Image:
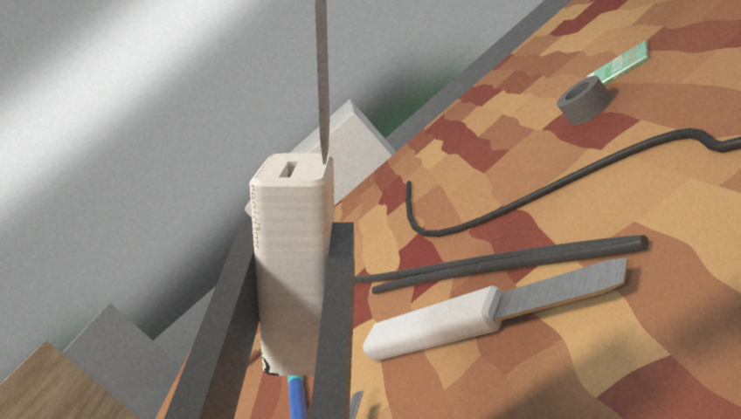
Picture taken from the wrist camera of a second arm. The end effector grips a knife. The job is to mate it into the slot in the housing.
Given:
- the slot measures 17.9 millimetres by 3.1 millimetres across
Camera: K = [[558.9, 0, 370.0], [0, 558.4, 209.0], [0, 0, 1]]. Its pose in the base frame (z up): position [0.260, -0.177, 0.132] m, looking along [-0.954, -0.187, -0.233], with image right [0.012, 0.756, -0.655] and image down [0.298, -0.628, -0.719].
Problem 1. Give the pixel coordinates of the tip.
(325, 156)
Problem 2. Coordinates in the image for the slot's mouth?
(288, 169)
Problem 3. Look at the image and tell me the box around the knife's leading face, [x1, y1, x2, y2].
[322, 148, 328, 164]
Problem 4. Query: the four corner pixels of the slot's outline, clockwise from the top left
(287, 161), (298, 161), (289, 177), (278, 177)
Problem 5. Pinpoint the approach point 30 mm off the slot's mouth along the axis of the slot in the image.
(283, 56)
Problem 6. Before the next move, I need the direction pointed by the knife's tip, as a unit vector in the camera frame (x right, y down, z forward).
[0.00, 0.91, 0.41]
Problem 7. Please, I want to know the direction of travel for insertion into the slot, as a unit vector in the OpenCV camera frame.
[0.00, 0.95, 0.32]
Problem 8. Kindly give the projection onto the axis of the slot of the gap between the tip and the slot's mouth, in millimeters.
3.2 mm
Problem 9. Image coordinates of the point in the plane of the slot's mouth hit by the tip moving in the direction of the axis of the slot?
(326, 167)
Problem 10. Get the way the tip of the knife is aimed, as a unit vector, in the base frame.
[-0.12, -0.65, -0.75]
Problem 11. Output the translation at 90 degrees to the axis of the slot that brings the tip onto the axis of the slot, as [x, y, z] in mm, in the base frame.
[1.5, -7.7, 6.6]
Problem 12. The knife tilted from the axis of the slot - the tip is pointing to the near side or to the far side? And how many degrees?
far side, 6 deg
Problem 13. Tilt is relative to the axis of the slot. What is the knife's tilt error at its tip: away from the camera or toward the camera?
The tip is off by 6° away from the camera.
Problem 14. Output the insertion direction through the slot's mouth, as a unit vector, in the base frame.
[-0.02, -0.65, -0.76]
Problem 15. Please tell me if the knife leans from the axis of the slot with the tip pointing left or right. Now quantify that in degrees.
0 deg
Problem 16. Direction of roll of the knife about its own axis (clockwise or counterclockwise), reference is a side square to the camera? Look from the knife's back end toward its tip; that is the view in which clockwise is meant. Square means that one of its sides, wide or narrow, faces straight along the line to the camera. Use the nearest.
clockwise
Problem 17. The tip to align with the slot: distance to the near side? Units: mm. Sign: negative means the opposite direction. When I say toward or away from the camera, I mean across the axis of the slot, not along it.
0.4
